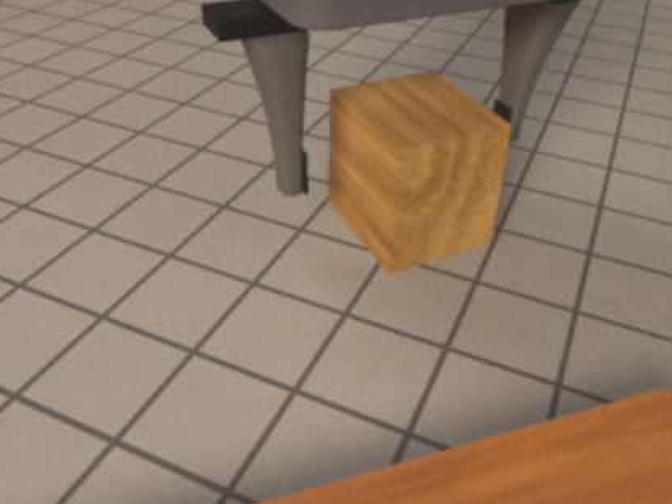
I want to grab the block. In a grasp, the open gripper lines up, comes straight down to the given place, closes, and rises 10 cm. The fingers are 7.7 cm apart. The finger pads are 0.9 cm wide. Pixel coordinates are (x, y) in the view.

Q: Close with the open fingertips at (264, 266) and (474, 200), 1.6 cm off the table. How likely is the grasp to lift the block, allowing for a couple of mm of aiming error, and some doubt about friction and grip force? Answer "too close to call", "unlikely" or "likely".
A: unlikely
